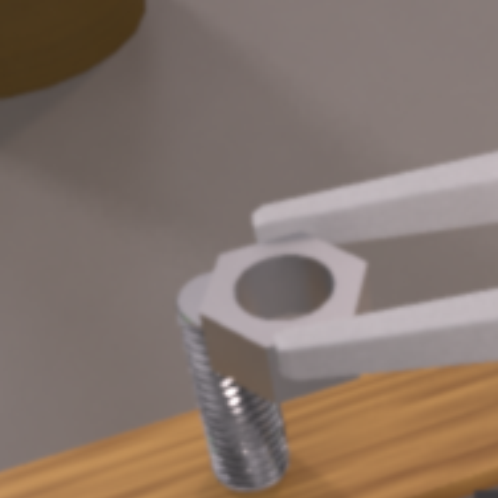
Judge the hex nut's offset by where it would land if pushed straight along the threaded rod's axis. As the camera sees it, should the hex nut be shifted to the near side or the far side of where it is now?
the far side
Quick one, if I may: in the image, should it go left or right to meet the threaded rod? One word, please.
left
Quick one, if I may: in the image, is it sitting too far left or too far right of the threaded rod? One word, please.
right
